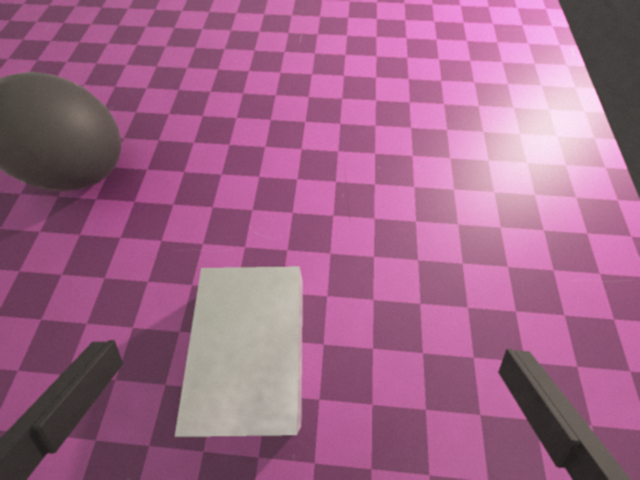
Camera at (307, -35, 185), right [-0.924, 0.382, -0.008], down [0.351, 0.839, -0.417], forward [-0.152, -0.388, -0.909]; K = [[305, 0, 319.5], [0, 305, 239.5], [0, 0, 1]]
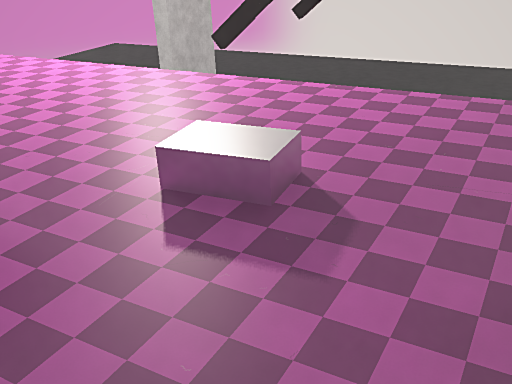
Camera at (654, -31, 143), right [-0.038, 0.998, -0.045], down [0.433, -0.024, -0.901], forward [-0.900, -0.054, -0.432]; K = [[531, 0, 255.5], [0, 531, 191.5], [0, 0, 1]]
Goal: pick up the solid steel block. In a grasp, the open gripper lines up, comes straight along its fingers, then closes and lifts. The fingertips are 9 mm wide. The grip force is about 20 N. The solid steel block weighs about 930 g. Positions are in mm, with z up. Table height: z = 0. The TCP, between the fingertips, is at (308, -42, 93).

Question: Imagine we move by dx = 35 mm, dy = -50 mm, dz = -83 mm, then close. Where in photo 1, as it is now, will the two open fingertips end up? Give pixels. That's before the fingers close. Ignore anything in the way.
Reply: (134, 302) and (320, 306)

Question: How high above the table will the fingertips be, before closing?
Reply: 9 mm

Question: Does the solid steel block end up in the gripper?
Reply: Yes
